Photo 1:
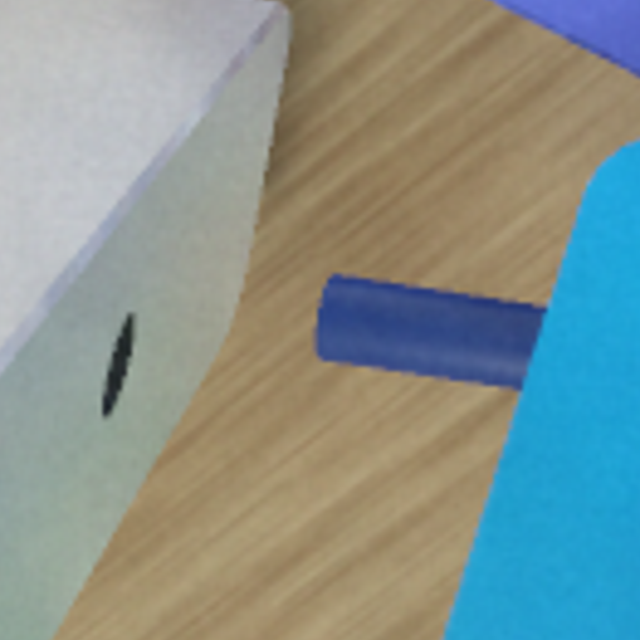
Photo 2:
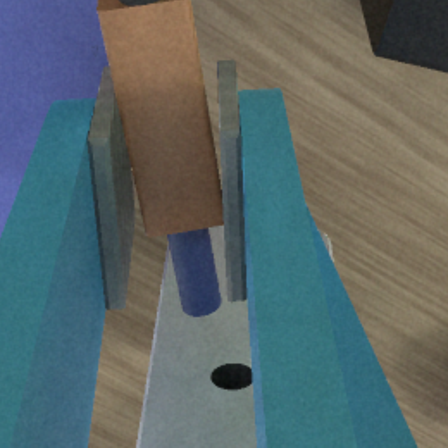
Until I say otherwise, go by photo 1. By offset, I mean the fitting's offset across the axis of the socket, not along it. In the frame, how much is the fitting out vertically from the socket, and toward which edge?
4.1 mm, toward the top edge
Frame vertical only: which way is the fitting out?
Toward the top
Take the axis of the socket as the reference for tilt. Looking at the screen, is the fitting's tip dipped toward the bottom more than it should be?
Yes
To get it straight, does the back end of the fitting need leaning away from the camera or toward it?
Away from the camera
